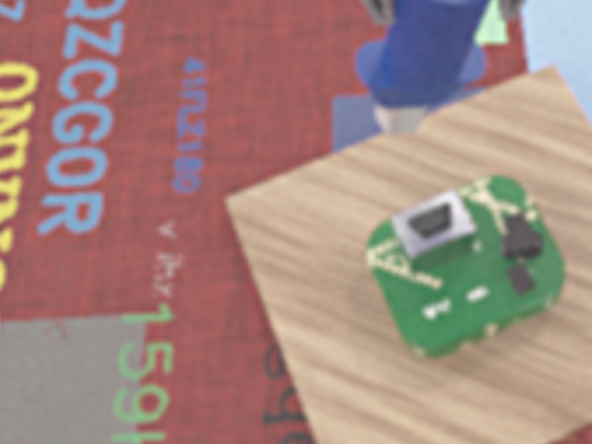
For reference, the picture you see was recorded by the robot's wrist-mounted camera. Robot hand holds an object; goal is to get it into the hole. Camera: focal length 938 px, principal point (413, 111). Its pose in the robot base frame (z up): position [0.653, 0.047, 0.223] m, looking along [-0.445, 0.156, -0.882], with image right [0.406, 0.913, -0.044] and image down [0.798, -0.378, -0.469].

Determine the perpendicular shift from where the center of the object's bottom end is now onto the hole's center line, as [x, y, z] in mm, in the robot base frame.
[13.7, 0.4, 0.0]
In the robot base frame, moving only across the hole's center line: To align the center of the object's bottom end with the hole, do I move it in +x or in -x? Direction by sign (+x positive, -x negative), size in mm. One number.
14
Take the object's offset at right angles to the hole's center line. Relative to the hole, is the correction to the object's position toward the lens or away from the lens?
Toward the lens
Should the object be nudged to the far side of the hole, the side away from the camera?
No
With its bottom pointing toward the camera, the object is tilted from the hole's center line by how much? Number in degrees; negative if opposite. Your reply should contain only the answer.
-4.0
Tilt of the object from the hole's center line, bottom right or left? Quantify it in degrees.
11.0° left
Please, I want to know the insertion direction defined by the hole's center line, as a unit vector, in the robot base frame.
[0.00, 0.00, -1.00]
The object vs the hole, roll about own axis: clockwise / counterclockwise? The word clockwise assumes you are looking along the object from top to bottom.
Clockwise
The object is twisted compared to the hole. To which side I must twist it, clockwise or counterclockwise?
Counterclockwise
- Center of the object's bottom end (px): (400, 122)
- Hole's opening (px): (432, 221)
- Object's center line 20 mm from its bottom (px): (415, 78)
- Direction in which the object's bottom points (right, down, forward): [-0.15, 0.42, 0.90]
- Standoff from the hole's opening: 24 mm
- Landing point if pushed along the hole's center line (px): (406, 170)
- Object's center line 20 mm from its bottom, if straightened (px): (394, 73)
